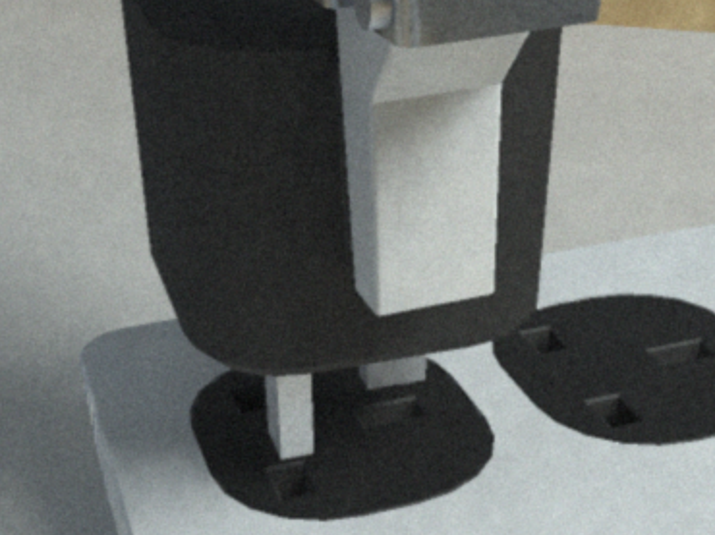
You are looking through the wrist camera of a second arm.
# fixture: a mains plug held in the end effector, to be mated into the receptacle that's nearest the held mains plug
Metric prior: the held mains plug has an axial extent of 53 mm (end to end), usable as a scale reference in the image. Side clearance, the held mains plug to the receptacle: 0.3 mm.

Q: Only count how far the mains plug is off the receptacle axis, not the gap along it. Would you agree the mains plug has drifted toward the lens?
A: Yes

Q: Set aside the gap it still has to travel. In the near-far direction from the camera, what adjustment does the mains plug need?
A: Move it farther from the camera.

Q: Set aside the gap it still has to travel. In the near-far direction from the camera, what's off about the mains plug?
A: It's too near the camera.

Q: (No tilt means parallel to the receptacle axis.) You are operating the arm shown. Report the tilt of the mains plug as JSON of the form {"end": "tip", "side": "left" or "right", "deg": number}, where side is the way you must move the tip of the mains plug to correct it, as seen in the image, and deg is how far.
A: {"end": "tip", "side": "right", "deg": 1.8}
